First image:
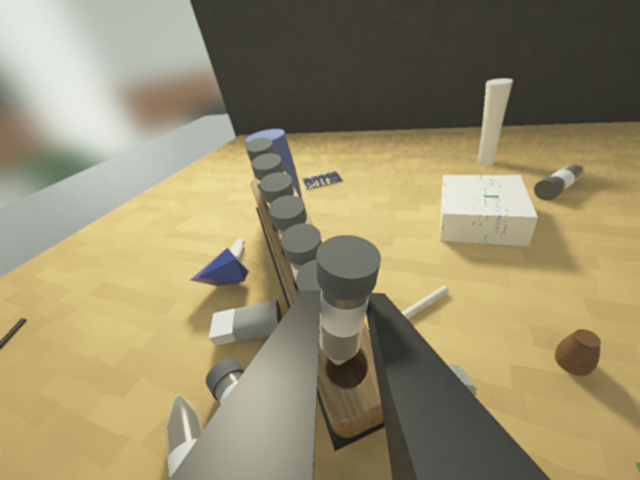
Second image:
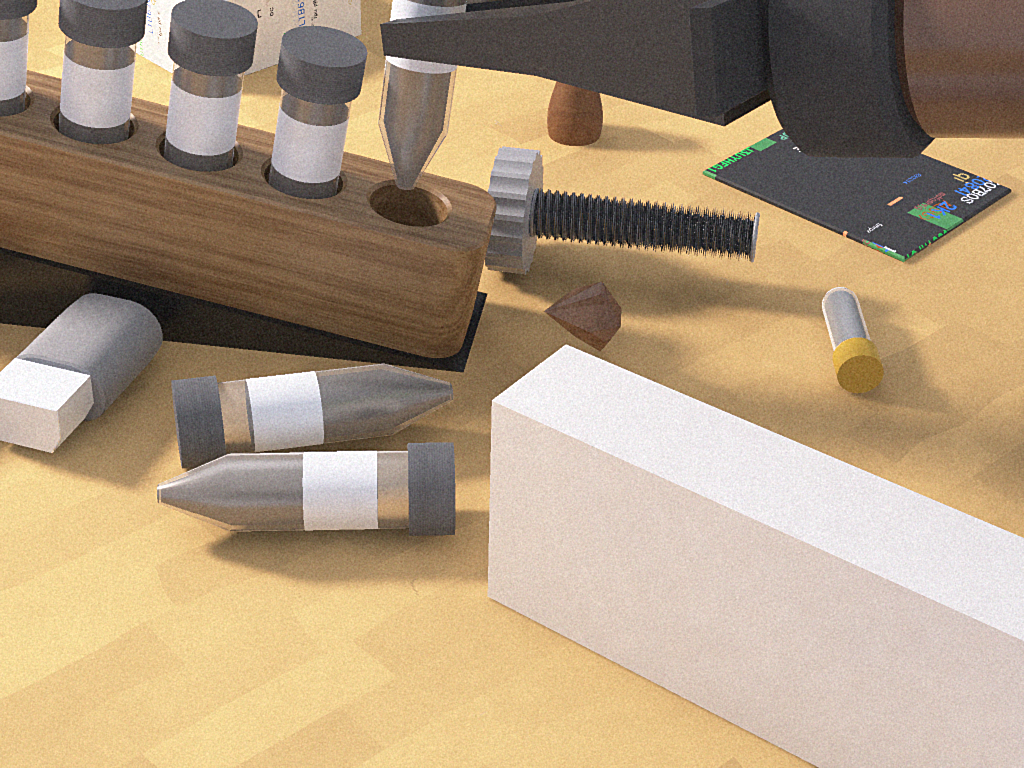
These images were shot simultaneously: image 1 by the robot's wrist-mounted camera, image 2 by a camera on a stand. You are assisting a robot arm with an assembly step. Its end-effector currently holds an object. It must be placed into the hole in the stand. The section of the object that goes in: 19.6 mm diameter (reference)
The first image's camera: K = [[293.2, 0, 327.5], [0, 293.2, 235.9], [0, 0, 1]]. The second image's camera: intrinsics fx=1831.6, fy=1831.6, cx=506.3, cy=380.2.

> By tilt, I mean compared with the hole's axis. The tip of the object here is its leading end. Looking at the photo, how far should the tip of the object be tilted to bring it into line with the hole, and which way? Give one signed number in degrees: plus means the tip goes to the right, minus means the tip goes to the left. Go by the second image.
-3°
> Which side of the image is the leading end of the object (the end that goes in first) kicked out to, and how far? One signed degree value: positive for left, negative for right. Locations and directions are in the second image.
-3°
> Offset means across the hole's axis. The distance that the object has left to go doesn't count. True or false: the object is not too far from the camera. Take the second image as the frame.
True
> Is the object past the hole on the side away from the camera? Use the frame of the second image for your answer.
No
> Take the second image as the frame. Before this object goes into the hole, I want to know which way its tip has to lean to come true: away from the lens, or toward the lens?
Away from the lens
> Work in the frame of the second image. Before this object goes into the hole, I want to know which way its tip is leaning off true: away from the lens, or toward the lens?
Toward the lens
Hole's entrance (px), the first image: [346, 365]
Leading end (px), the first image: [337, 360]
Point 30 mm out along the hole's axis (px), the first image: [343, 340]
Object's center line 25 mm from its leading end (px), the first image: [340, 332]
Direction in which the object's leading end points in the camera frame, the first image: [-0.03, 0.78, 0.62]
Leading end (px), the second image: [405, 186]
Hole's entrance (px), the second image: [409, 202]
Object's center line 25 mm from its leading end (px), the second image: [416, 102]
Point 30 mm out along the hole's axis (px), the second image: [427, 110]
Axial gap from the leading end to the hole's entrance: 7.2 mm
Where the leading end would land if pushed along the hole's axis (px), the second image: [400, 208]
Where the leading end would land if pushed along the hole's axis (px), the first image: [338, 365]
